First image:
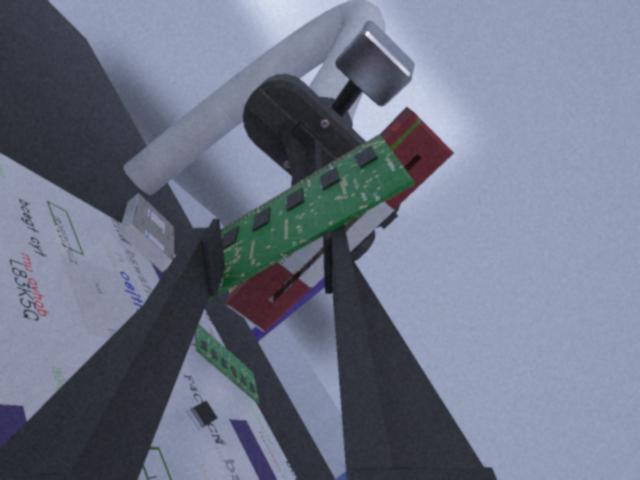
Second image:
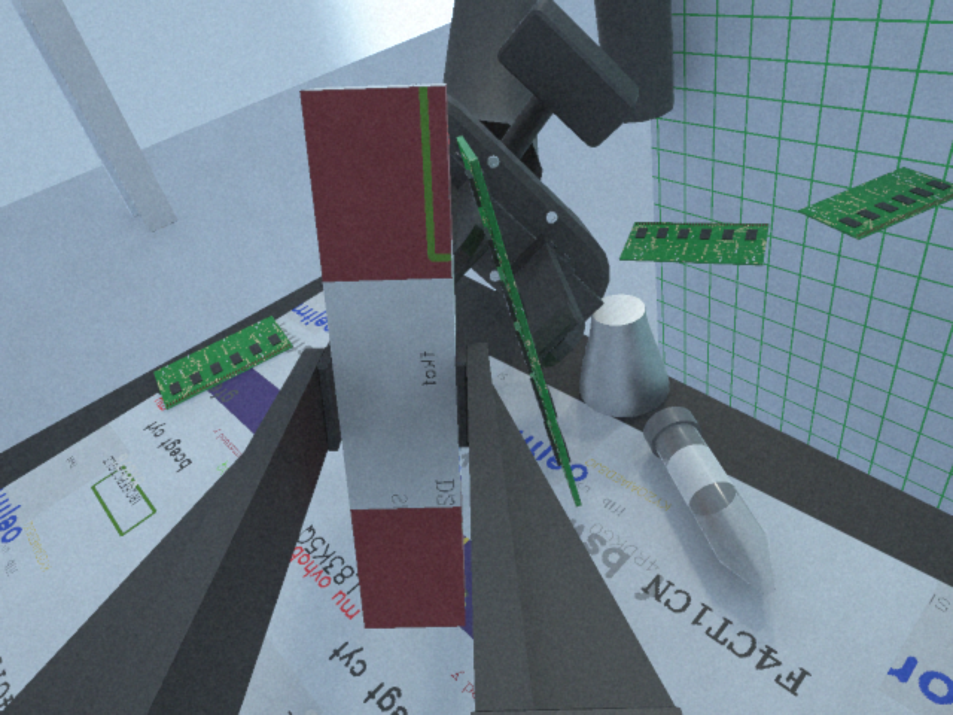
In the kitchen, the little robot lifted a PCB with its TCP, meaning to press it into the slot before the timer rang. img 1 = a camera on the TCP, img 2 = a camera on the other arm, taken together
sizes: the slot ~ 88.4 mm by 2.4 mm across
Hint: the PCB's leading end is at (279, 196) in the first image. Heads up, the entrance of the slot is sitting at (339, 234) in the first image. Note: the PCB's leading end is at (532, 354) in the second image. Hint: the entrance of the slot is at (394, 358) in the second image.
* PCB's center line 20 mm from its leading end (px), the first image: (278, 217)
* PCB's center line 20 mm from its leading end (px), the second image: (519, 322)
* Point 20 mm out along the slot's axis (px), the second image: (401, 324)
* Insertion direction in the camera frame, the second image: [0.00, 0.40, -0.92]
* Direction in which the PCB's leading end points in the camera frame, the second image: [0.06, 0.39, -0.92]
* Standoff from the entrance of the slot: 5 mm
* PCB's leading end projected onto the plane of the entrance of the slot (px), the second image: (535, 364)
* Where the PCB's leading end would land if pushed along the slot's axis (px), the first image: (280, 191)
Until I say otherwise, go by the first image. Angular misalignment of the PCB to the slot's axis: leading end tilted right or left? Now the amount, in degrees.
2.5° left
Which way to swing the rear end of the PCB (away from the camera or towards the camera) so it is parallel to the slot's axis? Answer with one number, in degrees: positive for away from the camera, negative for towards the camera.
-2.5
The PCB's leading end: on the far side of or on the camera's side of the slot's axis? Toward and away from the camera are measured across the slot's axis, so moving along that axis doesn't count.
Camera's side
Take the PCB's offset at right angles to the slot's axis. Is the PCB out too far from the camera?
No
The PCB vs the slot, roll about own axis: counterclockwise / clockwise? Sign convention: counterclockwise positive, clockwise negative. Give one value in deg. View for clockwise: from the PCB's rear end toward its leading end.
-16.0
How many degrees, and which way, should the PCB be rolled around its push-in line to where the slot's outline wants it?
16.0° counterclockwise.
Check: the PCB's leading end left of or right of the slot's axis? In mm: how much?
24 mm left
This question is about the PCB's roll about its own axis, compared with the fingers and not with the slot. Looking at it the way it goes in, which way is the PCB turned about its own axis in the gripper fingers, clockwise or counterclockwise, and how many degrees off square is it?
29.9° counterclockwise
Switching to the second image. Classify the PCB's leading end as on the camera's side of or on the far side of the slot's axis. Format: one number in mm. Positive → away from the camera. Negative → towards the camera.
2
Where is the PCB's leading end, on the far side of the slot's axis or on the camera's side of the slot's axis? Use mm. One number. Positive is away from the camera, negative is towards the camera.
2
